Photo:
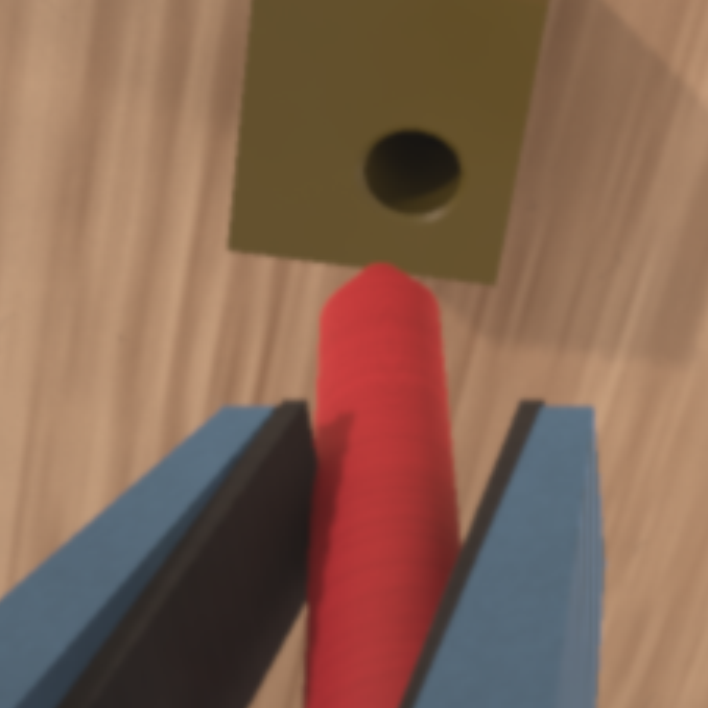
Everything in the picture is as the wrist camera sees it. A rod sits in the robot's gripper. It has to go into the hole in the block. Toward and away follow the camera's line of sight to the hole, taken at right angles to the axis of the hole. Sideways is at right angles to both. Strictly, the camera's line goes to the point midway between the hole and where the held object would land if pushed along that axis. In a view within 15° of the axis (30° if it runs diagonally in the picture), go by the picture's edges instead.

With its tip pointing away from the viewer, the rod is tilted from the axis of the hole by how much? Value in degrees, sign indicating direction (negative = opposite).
-4
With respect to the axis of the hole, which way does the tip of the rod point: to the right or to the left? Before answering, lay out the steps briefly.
Tip at (379, 278)
50 mm back along its center line: (390, 684)
If it were straight, that would be at (253, 638)
The difference has a component of 148.1 px to the right
At about 14.32 px/mm, that's 148.1 / 14.32 = 10.3 mm
Its rear end leans asin(10.3 / 50) = 12° that way, so its tip points to the left
Final answer: Left
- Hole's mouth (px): (412, 175)
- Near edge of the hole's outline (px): (426, 135)
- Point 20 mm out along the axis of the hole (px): (386, 248)
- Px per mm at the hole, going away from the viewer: 6.8
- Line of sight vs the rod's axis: 37°
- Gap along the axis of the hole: 25.7 mm
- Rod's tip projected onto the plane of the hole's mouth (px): (414, 180)
